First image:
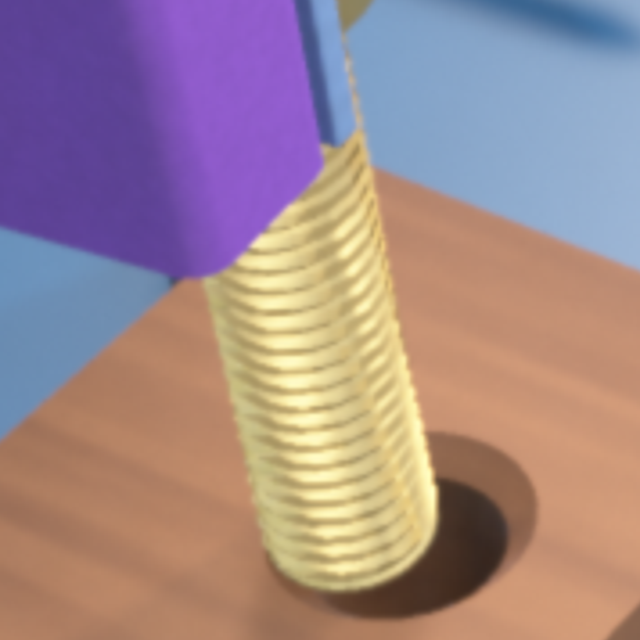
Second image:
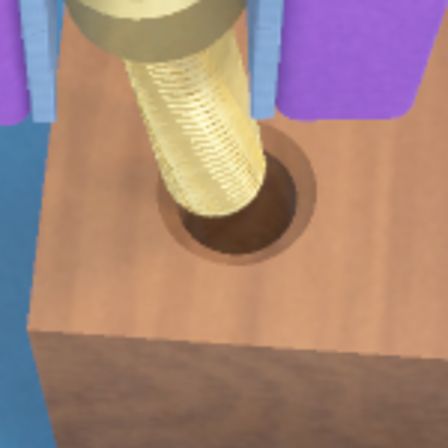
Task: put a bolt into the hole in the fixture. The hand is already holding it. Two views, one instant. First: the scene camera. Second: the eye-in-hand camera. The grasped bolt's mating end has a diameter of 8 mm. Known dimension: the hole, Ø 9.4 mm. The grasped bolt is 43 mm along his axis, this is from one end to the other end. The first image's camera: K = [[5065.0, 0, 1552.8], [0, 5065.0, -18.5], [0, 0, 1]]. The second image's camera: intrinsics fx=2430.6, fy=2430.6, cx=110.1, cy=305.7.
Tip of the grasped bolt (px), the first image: [351, 529]
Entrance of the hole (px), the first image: [401, 524]
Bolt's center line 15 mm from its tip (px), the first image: [304, 309]
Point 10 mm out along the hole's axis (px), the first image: [371, 363]
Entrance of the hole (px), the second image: [236, 191]
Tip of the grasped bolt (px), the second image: [215, 171]
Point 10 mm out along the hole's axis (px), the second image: [235, 136]
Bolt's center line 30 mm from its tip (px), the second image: [168, 9]
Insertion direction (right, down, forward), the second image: [0.06, 0.36, 0.93]
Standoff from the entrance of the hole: 0.5 mm
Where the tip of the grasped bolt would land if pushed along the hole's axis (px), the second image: [215, 173]
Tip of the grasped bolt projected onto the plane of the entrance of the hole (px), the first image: [353, 537]

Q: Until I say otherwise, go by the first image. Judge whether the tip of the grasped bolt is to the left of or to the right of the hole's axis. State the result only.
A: Left

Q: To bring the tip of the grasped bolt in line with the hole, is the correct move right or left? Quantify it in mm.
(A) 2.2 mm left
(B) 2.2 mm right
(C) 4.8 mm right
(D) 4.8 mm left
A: B

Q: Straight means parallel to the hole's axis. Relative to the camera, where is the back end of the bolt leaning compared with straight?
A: Toward the camera

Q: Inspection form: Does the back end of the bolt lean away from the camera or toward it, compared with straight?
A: The back end leans 6° toward the camera.

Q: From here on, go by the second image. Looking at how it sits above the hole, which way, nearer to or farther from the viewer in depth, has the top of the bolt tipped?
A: Toward the viewer

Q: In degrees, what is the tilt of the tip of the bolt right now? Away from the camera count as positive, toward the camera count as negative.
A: +3°

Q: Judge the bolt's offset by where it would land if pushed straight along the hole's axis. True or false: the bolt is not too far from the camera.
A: False

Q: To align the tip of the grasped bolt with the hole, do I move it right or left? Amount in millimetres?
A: Right, 1.6 mm

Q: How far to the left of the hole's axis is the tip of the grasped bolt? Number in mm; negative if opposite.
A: 1.6
